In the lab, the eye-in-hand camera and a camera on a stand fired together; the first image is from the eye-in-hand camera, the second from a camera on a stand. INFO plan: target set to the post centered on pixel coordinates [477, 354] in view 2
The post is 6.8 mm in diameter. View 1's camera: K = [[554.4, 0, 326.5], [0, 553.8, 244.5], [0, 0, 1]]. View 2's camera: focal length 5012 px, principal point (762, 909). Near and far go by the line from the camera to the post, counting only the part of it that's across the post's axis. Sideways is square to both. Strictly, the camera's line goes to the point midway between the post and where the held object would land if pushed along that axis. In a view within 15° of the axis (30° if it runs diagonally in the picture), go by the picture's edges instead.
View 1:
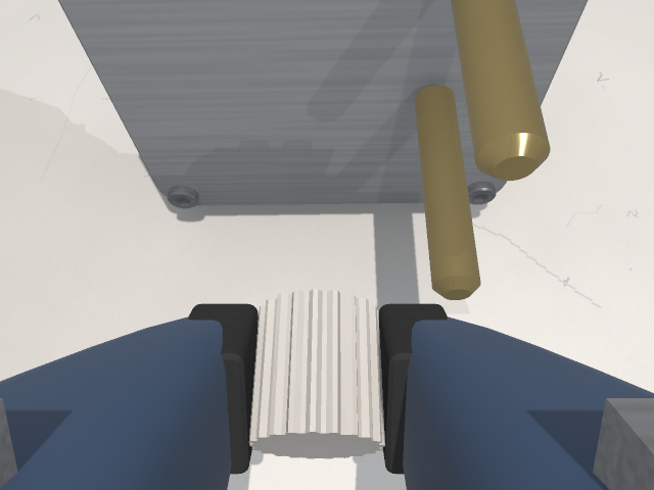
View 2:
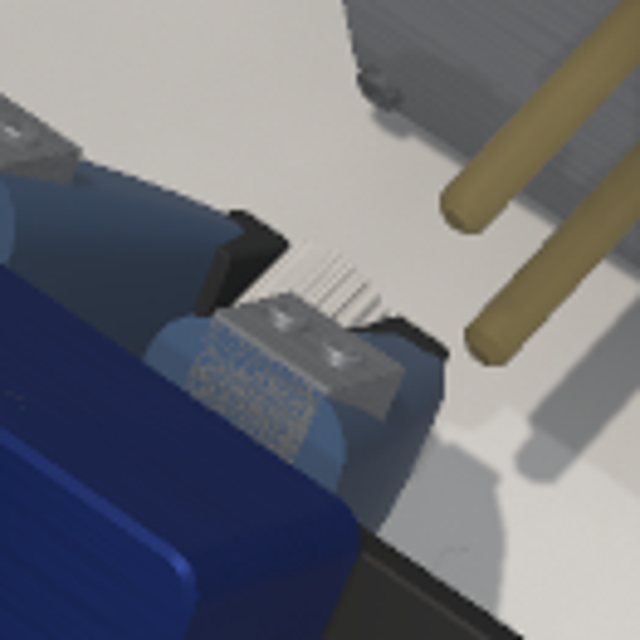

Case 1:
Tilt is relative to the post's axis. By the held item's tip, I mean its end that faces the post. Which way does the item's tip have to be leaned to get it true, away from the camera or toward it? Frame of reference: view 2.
Toward

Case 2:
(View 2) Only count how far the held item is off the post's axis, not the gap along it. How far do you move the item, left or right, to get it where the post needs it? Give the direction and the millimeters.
17.4 mm right

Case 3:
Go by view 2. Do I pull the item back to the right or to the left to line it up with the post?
right

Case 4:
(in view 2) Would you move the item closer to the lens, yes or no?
Yes
